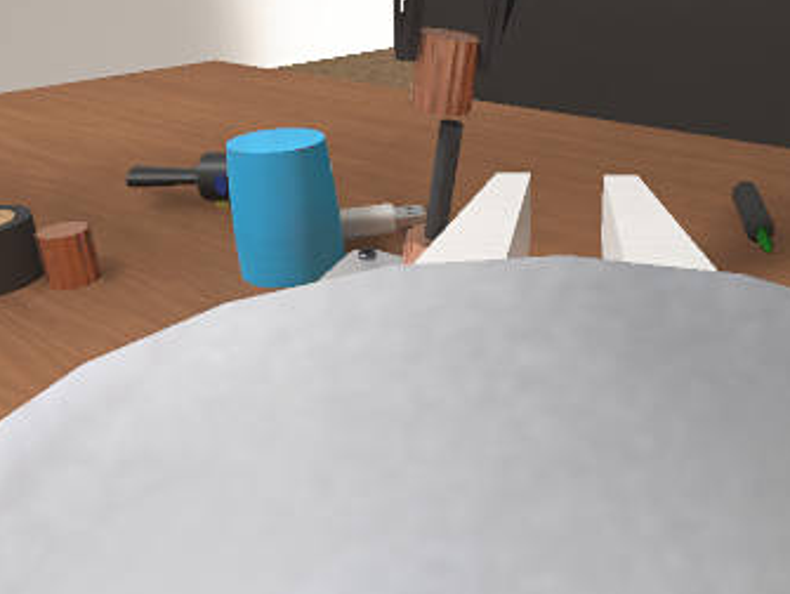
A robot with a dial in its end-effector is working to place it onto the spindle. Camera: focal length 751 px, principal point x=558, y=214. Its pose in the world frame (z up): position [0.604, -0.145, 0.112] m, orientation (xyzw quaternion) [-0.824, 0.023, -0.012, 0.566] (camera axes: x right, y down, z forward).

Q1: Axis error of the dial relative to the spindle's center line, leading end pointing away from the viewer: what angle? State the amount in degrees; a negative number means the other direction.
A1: -1
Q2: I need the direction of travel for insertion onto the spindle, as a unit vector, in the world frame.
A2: [-0.20, 0.05, -0.98]
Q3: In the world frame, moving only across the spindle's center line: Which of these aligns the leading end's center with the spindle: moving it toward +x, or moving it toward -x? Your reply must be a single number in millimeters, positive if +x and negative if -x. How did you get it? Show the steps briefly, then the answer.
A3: Move to the right ≈ 3.6 mm, along [0.98, 0.05, -0.20]
Move away from the viewer ≈ -2.1 mm, along [-0.04, 1.00, 0.06]
x: 3.6 × 0.98 + -2.1 × -0.04 = 3.6 mm
Answer: 3.6
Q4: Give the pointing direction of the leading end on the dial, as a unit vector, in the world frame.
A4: [-0.19, 0.03, -0.98]
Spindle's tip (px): x=451, y=123
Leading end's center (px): x=440, y=106
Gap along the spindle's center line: 3.2 mm
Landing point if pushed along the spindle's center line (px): x=438, y=118
